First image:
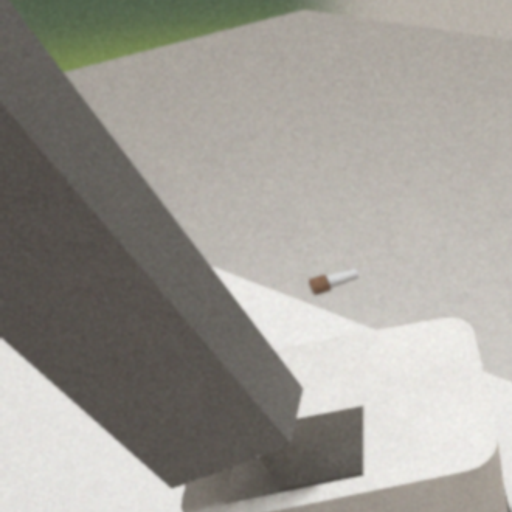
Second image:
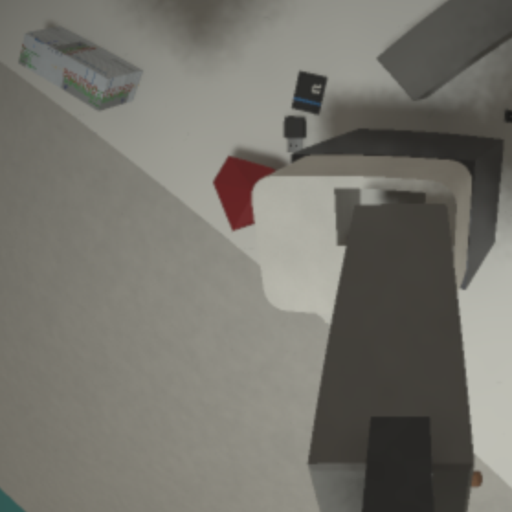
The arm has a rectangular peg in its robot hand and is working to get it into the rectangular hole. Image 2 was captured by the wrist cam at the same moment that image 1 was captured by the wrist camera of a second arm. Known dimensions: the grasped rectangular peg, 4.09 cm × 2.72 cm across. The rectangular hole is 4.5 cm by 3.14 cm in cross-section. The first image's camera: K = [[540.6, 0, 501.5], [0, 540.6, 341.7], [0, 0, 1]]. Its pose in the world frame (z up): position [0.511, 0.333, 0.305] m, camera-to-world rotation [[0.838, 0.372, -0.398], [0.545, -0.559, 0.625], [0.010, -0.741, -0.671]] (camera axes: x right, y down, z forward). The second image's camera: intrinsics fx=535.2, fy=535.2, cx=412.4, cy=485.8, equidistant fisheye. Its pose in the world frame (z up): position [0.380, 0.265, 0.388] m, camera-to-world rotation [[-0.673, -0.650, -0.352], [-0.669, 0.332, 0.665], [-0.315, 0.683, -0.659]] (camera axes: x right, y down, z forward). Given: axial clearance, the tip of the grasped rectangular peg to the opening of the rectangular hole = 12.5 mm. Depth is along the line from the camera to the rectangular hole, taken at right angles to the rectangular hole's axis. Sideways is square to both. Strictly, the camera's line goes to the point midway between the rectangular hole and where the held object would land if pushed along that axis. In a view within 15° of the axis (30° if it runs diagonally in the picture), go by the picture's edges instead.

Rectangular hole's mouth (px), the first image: x=299, y=451
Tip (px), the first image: x=243, y=438
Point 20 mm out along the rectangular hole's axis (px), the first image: x=278, y=414
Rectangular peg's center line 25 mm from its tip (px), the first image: x=193, y=384
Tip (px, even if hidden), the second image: x=401, y=228
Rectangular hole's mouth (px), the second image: x=379, y=219
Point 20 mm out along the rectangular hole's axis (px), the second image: x=366, y=232
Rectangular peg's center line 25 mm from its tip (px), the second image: x=400, y=254
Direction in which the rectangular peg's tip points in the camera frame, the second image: [0.00, -0.82, 0.58]
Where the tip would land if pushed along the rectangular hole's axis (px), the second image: x=407, y=221
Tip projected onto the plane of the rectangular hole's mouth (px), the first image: x=257, y=460
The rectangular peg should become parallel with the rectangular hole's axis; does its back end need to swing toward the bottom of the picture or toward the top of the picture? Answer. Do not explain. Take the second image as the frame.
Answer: Up
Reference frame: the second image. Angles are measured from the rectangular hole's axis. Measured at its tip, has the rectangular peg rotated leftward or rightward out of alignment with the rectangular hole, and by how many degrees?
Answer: Leftward, 13°
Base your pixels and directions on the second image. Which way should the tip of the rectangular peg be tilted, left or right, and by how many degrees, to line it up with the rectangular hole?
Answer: Right, 13 degrees
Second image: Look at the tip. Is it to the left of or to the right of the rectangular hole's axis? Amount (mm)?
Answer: Right, 14.1 mm
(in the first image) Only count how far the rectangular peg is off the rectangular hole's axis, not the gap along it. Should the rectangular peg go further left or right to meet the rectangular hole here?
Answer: right
